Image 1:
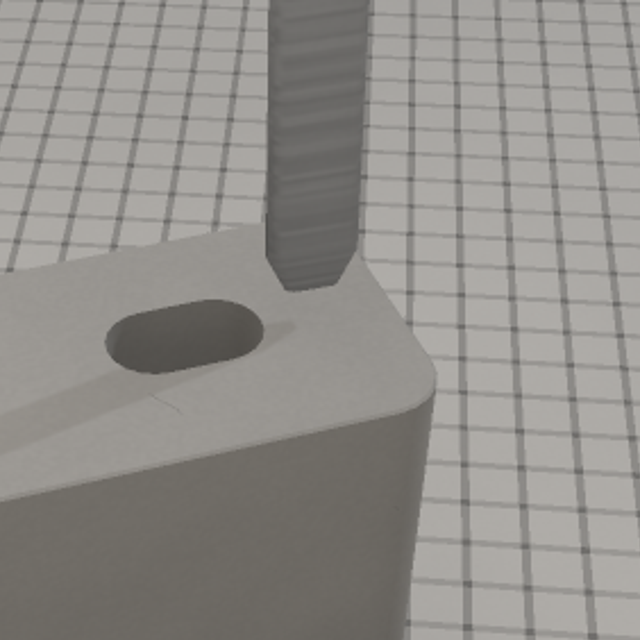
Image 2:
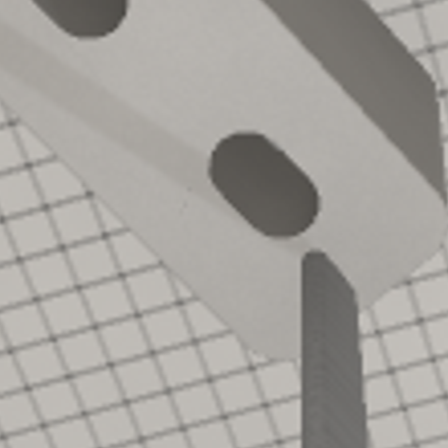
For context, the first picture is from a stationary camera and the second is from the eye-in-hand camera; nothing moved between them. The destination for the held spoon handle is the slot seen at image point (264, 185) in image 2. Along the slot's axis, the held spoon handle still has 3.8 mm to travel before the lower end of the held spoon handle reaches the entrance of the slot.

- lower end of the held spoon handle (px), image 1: (310, 283)
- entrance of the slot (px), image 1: (184, 335)
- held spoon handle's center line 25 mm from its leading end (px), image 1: (317, 65)
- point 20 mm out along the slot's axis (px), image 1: (186, 174)
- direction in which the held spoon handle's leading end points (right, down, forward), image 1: [0.05, 0.76, 0.65]
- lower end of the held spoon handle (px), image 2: (329, 269)
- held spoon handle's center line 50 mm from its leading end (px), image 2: (335, 434)
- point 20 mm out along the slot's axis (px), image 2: (252, 242)
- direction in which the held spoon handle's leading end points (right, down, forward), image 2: [-0.08, -0.32, 0.95]
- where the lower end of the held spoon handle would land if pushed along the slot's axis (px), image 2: (329, 258)
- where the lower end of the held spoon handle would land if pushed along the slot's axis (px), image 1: (308, 312)
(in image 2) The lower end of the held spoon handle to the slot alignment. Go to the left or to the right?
left
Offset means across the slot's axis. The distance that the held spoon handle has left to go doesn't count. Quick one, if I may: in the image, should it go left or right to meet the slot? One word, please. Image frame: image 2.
left
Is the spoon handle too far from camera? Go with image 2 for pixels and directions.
Yes
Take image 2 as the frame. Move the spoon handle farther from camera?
No
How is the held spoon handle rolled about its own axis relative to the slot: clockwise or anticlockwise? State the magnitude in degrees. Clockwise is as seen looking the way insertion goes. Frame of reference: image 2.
clockwise, 4°
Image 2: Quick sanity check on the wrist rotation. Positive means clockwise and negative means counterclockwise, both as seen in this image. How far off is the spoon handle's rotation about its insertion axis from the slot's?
4°
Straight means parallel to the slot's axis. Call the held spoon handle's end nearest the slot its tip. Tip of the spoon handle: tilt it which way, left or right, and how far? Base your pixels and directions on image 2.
2° to the right
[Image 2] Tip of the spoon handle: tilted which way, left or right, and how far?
2° to the left
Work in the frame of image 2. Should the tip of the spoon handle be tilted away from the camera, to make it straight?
No
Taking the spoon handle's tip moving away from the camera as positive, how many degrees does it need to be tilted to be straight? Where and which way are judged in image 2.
-3°
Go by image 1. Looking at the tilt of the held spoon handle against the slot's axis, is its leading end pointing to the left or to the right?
right
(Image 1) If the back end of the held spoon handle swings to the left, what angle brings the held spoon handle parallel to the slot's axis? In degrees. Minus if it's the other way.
-2
